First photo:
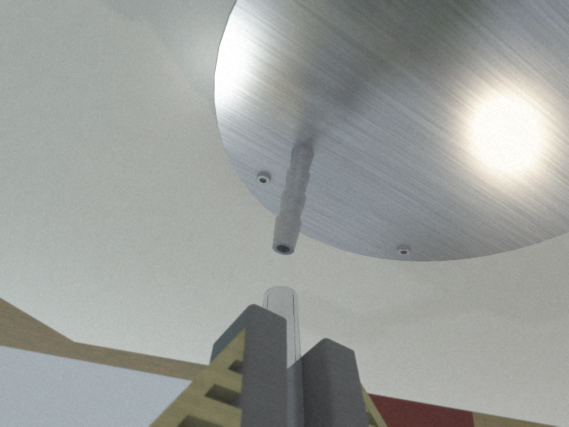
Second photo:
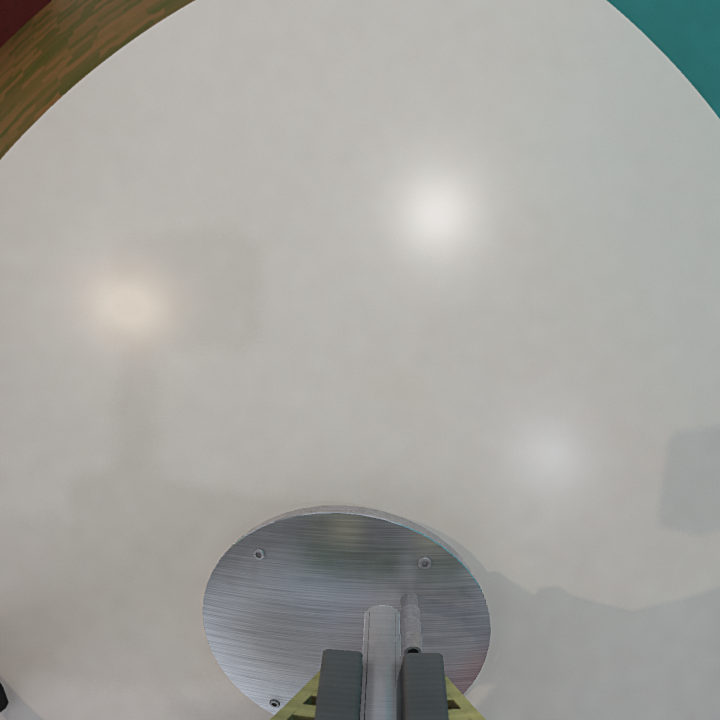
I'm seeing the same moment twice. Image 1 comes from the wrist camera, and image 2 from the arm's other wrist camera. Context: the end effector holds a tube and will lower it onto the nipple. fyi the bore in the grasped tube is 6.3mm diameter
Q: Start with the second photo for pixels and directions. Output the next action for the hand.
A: Tilt the tube's tail end 22° towards the camera, pivoting on its leading end. Move the tube 7.6 mm right and 15.2 mm away from the camera. Then push it straight on.
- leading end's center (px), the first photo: (280, 297)
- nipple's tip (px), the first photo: (283, 248)
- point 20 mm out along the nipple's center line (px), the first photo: (262, 348)
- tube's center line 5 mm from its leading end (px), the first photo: (280, 314)
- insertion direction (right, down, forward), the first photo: [0.17, -0.78, 0.61]
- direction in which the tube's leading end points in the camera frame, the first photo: [0.00, -0.54, 0.84]
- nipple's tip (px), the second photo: (412, 652)
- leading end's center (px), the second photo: (382, 614)
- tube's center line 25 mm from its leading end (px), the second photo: (380, 705)
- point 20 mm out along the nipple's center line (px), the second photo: (415, 703)
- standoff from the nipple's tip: 3.1 mm
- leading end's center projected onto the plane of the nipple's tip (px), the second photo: (382, 607)
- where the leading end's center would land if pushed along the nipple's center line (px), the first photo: (282, 285)
